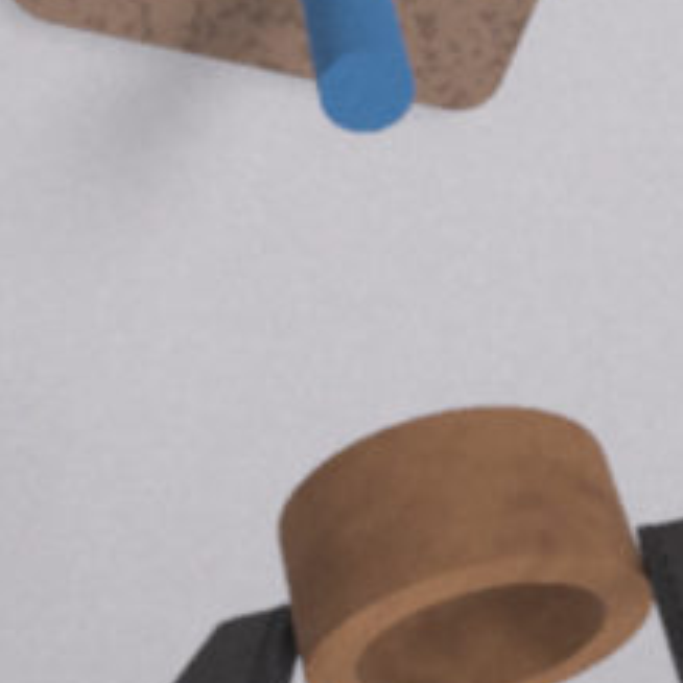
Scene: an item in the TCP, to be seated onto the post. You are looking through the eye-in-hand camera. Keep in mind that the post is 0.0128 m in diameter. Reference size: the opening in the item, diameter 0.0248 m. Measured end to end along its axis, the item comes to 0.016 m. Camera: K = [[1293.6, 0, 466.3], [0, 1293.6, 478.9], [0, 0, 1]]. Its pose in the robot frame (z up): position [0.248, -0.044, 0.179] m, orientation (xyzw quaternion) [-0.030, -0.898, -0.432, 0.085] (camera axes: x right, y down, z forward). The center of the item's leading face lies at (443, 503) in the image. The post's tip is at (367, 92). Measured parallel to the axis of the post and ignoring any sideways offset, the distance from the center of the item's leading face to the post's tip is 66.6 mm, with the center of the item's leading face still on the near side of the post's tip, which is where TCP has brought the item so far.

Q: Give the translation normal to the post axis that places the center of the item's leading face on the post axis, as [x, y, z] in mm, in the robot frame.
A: [-1.0, -3.0, 0.0]

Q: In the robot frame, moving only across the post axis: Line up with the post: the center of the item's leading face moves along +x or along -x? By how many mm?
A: 1.0 mm -x

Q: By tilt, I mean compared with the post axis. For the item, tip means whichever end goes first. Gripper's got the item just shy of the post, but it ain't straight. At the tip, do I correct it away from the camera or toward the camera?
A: Away

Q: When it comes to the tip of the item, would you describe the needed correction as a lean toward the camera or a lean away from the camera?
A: Away

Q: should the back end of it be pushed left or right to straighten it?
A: left

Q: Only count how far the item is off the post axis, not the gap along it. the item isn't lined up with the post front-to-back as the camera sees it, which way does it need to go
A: forward, toward the camera

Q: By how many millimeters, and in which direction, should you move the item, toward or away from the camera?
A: 2.9 mm toward the camera

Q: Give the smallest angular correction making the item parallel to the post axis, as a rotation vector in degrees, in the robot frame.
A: [7, 4, 0]

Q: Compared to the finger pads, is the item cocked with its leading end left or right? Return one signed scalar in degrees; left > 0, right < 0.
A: 5

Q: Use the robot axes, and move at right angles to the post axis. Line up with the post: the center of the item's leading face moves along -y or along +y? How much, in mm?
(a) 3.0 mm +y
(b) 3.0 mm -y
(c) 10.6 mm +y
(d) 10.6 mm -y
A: b

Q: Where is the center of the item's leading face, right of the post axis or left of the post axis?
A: Left

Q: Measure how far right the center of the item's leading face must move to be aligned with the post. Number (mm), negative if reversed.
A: 1.4
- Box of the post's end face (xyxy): [318, 50, 415, 133]
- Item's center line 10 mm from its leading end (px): (466, 589)
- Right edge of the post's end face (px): (414, 82)
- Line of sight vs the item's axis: 61 deg
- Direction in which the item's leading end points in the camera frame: [-0.24, -0.83, 0.50]
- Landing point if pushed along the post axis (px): (360, 113)
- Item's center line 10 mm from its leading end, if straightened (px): (460, 583)
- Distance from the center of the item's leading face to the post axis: 3.2 mm
